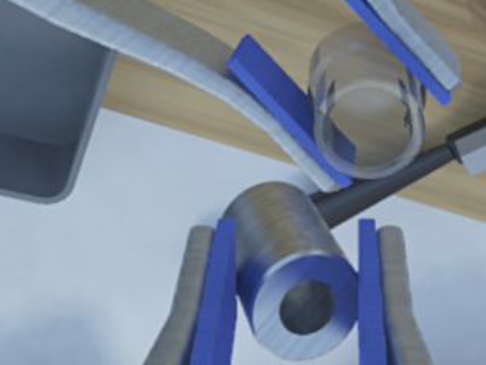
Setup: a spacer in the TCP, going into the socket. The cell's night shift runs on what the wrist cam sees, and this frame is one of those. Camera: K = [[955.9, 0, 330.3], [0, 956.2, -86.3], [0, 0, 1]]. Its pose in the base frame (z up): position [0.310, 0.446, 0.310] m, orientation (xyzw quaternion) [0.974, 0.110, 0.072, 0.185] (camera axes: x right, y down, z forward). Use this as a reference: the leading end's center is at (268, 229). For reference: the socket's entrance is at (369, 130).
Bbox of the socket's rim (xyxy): [326, 90, 413, 168]
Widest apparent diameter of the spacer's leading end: 105 px
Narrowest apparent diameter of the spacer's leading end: 90 px
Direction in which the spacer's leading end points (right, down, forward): [-0.30, -0.15, 0.94]
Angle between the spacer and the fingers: 18°
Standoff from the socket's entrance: 31 mm
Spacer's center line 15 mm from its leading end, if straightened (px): (261, 296)
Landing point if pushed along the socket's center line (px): (278, 127)
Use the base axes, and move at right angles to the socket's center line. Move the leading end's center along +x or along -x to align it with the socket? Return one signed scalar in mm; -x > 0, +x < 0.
-16
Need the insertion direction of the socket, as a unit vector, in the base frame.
[0.12, -0.08, -0.99]
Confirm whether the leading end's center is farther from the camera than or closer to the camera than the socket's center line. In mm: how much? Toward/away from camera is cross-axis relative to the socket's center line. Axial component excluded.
0 mm
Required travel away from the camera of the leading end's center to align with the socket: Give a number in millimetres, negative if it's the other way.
0
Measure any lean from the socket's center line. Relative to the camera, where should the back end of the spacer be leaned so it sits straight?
Away from the camera
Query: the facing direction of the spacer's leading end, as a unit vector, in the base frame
[-0.14, -0.26, -0.96]
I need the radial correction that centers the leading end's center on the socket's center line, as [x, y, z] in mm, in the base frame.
[15.9, 3.4, 1.7]
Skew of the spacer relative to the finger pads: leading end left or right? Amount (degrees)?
17° left
